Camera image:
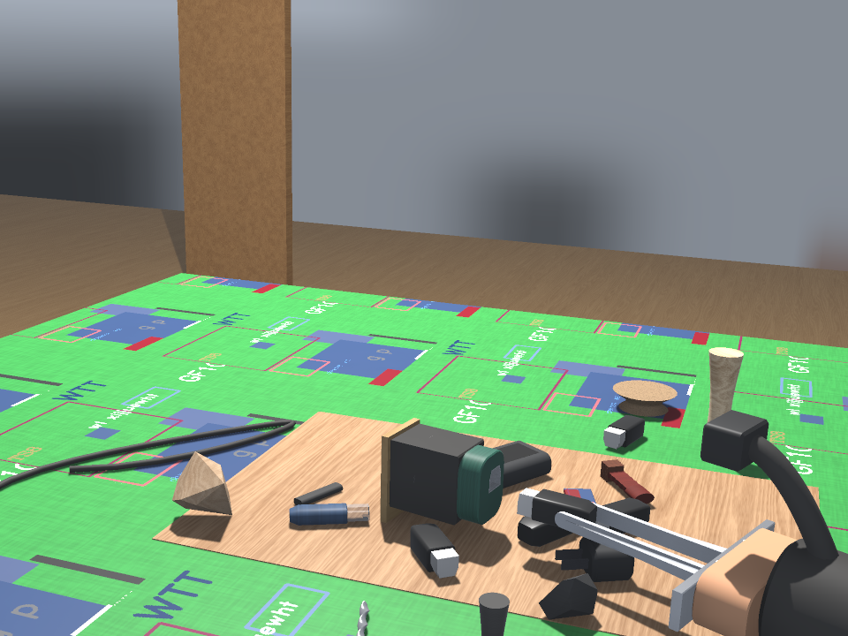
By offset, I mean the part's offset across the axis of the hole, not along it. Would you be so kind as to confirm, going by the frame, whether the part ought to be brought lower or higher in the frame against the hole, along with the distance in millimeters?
Higher, 9.2 mm
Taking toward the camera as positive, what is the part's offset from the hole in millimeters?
6.8 mm
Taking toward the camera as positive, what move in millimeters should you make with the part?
-6.8 mm
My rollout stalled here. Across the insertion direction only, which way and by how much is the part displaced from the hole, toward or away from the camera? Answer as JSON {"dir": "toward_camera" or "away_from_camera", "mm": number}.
{"dir": "toward_camera", "mm": 6.8}
